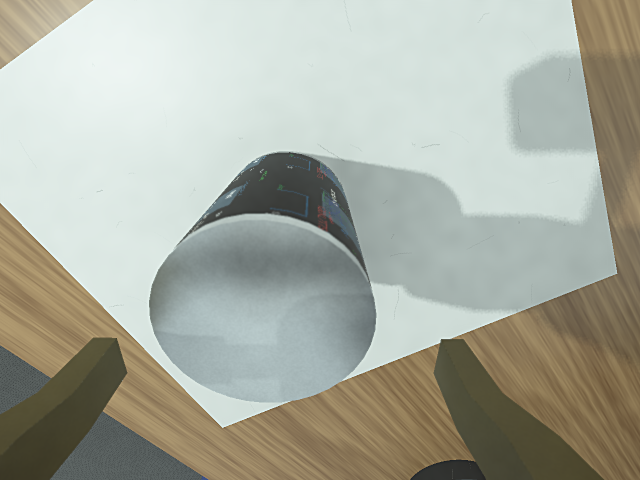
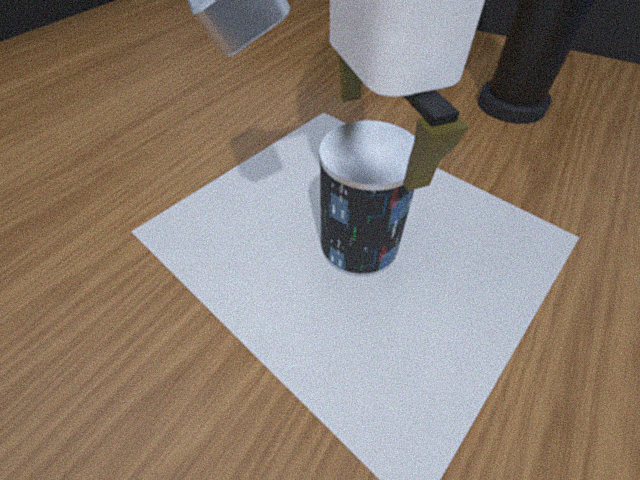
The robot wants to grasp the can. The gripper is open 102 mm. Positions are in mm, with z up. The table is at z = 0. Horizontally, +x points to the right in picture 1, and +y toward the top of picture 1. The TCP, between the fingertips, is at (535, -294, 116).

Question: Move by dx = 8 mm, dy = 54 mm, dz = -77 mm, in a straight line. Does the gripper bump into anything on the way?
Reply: Yes.

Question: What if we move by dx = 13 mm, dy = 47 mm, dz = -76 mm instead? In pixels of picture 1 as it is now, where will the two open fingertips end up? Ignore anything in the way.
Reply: (209, 161) and (425, 164)

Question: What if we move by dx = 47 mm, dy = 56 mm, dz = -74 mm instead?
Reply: (282, 140) and (504, 143)

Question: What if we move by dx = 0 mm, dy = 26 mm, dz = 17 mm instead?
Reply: (59, 325) and (474, 326)

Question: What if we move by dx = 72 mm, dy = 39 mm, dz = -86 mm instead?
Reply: (333, 171) and (531, 174)

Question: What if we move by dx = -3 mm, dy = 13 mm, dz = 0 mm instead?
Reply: (102, 324) and (434, 326)

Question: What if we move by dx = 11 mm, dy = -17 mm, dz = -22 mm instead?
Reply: (188, 346) and (439, 347)
